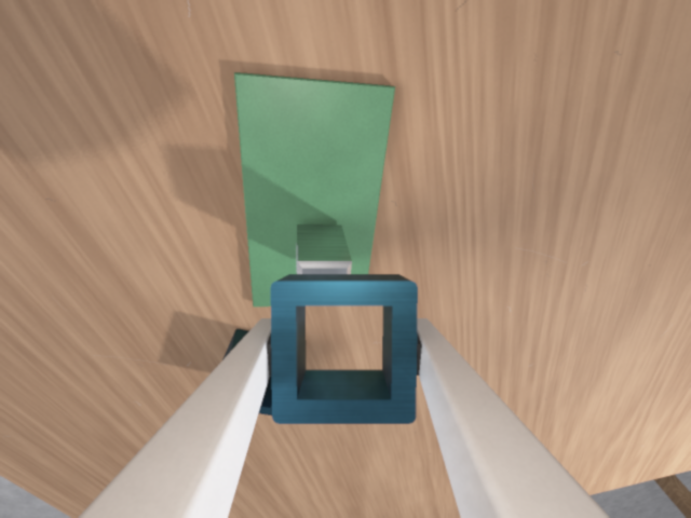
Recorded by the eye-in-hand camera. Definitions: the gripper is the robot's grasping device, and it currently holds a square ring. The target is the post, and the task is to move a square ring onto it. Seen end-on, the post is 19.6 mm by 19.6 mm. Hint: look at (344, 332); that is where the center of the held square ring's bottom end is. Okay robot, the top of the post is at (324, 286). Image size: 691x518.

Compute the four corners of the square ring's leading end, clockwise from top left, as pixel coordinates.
(285, 273), (403, 273), (402, 389), (286, 389)
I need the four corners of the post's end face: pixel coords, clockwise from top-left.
(302, 268), (347, 268), (343, 303), (301, 303)
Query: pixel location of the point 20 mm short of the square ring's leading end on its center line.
(344, 351)
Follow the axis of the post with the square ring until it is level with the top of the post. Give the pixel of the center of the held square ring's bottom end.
(337, 293)
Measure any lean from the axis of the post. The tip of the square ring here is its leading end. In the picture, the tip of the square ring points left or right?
right
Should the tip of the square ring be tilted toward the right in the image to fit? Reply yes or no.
no
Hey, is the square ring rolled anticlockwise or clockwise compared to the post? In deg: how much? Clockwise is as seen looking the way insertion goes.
anticlockwise, 3°
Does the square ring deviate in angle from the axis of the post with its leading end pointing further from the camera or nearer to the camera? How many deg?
further, 30°
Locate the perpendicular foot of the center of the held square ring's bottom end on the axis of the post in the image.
(329, 324)
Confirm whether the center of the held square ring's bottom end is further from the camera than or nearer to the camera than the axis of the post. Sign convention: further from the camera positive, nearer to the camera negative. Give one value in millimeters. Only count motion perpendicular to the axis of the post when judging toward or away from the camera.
4
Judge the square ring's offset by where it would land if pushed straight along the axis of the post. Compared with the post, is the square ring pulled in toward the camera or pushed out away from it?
Pushed out
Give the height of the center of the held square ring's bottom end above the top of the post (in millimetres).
21 mm
